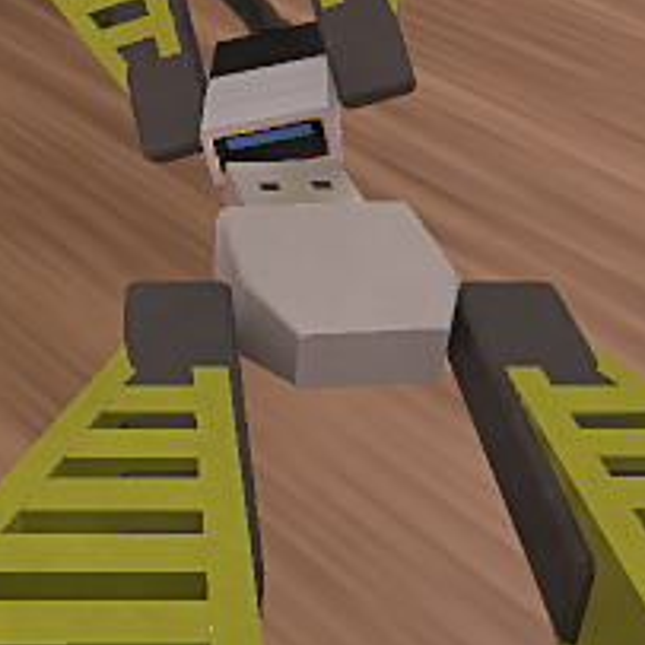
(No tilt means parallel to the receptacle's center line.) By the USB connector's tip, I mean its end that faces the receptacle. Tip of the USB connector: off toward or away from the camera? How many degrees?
Away, 5°

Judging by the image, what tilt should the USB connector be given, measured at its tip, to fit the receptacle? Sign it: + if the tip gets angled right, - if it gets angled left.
14°

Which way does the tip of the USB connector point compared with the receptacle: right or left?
Left

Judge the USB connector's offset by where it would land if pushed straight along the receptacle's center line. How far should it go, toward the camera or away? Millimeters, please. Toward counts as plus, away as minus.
-0.9 mm

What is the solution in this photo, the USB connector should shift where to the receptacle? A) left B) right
A

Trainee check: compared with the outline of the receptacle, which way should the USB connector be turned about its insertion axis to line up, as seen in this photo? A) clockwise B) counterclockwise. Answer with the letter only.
B

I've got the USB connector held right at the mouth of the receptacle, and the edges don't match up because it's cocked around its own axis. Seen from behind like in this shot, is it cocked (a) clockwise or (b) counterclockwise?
a
